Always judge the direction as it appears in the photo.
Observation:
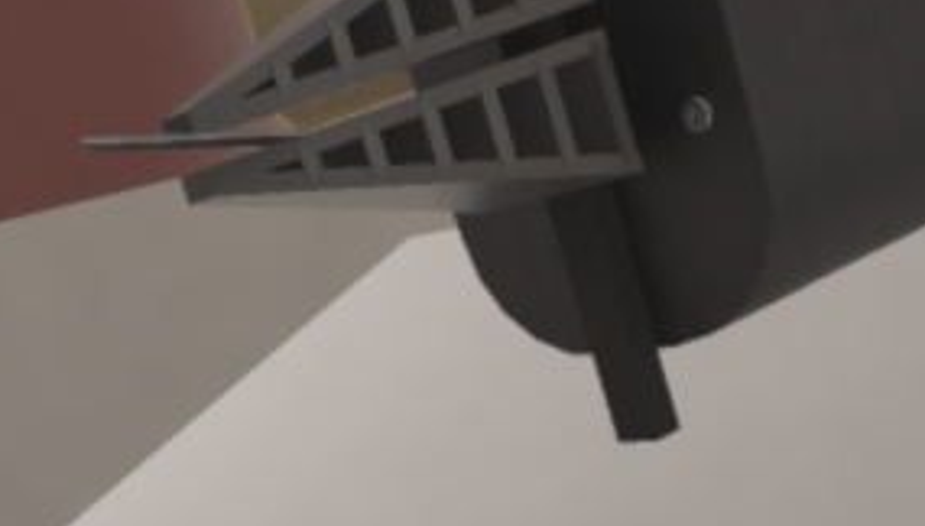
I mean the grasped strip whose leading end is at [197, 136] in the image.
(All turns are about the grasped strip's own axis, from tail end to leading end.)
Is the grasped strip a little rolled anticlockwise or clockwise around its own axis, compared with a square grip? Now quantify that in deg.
Clockwise, 17 degrees
